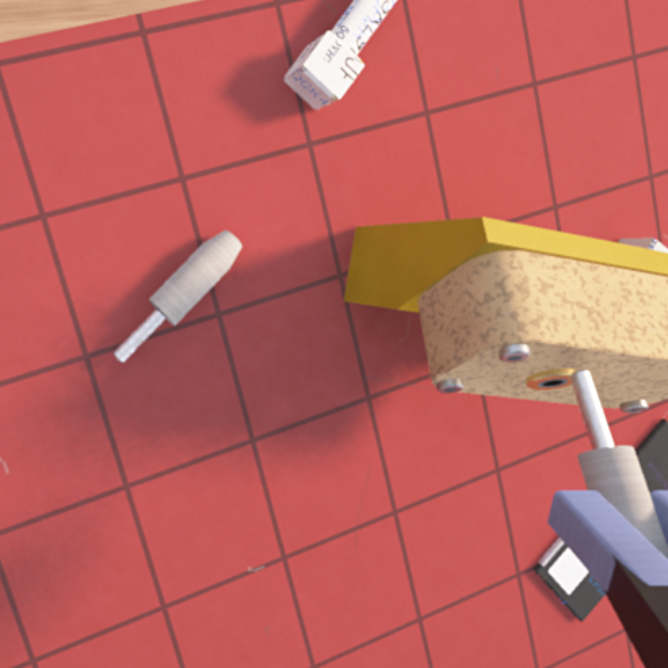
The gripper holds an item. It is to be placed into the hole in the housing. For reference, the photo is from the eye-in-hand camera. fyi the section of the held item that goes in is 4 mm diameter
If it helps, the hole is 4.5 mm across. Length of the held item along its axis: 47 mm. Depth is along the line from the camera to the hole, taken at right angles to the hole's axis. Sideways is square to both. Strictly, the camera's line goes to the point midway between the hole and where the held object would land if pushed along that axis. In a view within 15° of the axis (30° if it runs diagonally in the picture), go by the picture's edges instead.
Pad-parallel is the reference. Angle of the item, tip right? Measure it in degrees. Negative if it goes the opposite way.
-3
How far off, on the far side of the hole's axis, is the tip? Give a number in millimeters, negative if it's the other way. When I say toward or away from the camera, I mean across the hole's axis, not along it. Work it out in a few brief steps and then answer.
Tip at (578, 372), hole at (552, 383)
Gap along the axis ≈ 1.1 mm
Pushed straight in, it lands at (577, 367)
Its miss has a component of 11.5 px to the near side
Scale that way ≈ 1.34 px/mm
Offset = 11.5 / 1.34 = 8.6 mm
=> -8.6
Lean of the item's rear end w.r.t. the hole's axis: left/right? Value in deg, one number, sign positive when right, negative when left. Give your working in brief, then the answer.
Tip at (578, 372)
30 mm back along its center line: (623, 510)
If it were straight, that would be at (617, 511)
The difference has a component of 6.7 px right
At about 5.82 px/mm, that's 6.7 / 5.82 = 1.2 mm
Its rear end leans asin(1.2 / 30) = 2° that way, so its tip points left
=> 2
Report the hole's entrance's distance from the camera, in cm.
17.6 cm
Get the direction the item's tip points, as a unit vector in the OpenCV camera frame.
[-0.04, -0.90, 0.43]
